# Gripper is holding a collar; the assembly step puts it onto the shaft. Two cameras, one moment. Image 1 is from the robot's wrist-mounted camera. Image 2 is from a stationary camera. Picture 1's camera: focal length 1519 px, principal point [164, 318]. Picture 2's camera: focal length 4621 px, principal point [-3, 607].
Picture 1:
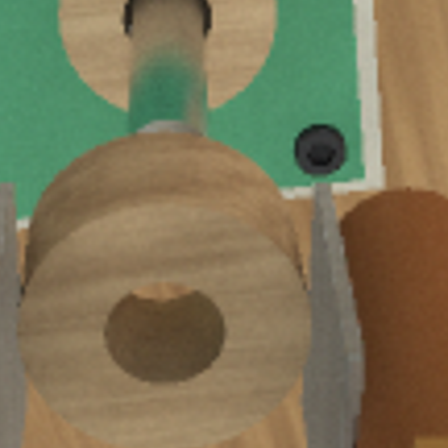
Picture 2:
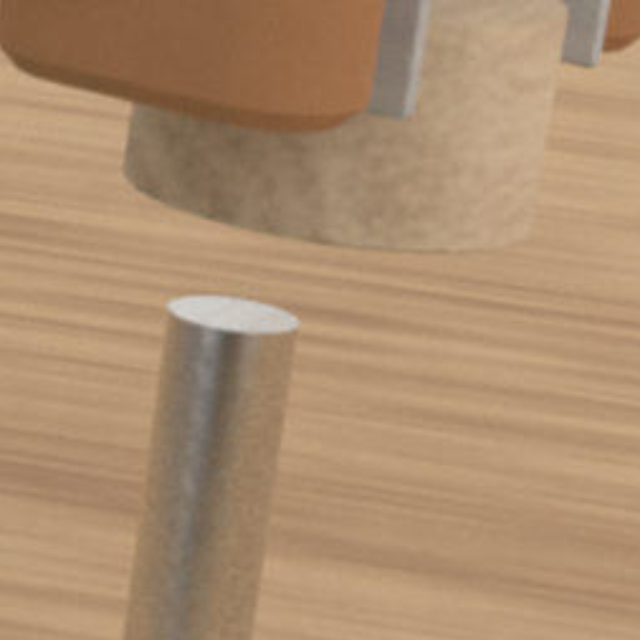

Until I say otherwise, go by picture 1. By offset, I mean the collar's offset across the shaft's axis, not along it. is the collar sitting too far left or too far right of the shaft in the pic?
too far left
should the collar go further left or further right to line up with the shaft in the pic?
further right
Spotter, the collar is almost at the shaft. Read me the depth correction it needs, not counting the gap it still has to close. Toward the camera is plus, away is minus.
+5.3 mm
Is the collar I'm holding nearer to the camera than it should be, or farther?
It's farther than it should be.
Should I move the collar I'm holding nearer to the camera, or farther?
I should move it nearer.
